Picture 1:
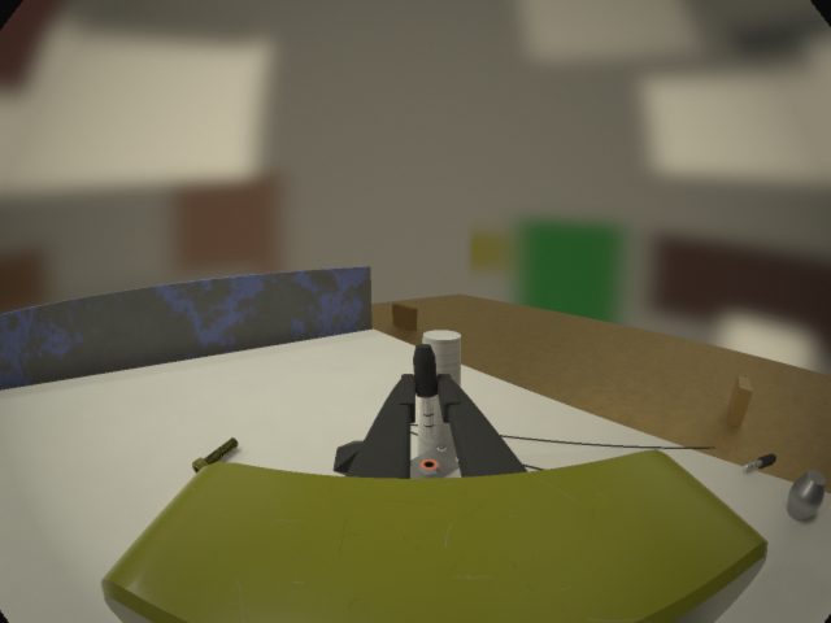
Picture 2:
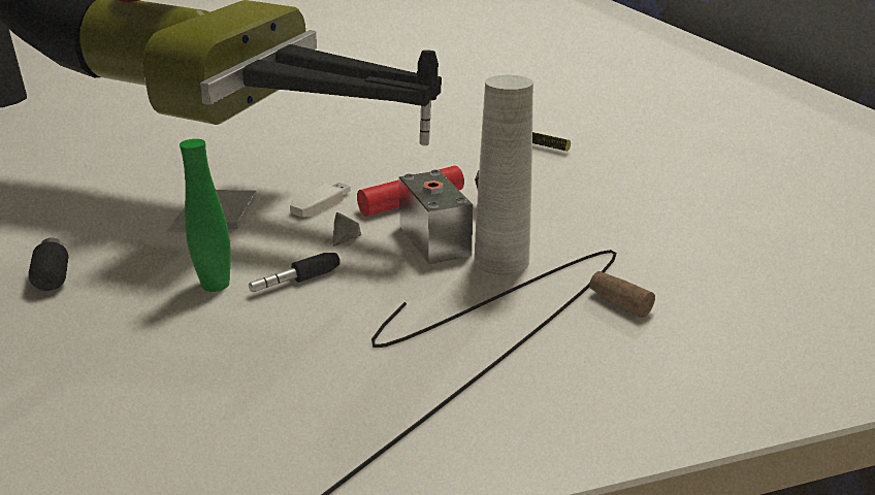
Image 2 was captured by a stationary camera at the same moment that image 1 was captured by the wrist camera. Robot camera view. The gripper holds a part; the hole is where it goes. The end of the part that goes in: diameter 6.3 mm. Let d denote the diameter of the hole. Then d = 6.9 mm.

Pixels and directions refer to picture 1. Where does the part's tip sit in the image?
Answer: (430, 437)

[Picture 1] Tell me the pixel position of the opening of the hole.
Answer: (429, 464)

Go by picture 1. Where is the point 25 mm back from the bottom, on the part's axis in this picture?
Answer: (427, 401)

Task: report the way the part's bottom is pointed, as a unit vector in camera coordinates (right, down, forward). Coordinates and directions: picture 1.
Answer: [0.08, 0.98, 0.20]

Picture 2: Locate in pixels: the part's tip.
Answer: (424, 145)

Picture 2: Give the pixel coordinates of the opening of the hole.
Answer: (433, 184)

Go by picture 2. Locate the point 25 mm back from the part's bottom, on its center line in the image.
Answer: (425, 106)

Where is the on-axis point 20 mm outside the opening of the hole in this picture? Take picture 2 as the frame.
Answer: (432, 156)

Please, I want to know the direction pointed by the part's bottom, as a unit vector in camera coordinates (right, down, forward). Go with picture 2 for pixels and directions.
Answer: [-0.05, 0.91, 0.42]

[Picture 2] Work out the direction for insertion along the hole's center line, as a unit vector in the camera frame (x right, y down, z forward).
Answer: [0.00, 0.87, 0.48]

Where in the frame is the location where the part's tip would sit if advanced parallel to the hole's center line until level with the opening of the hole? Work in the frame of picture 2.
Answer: (424, 183)

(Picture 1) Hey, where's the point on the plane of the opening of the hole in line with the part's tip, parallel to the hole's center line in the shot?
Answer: (429, 469)

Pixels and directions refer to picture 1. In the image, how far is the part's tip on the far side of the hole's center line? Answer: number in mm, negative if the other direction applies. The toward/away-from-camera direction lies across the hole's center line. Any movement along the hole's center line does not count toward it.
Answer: -5.9

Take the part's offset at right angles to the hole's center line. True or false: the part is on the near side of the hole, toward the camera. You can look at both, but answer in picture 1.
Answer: True

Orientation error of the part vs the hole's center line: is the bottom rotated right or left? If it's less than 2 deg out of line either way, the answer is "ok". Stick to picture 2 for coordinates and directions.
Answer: Left

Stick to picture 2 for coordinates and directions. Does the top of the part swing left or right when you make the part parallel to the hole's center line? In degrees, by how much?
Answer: 3 deg left
